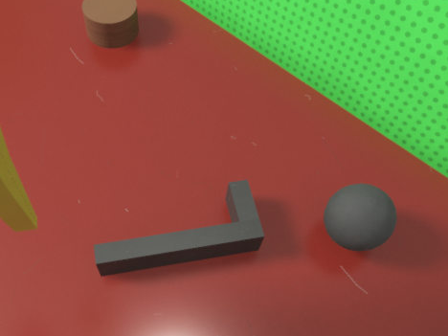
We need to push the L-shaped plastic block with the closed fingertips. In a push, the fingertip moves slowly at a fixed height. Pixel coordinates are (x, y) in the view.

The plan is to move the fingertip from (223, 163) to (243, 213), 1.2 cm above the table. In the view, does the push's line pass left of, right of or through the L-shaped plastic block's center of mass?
Right of it

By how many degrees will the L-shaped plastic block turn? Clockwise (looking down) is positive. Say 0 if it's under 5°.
16
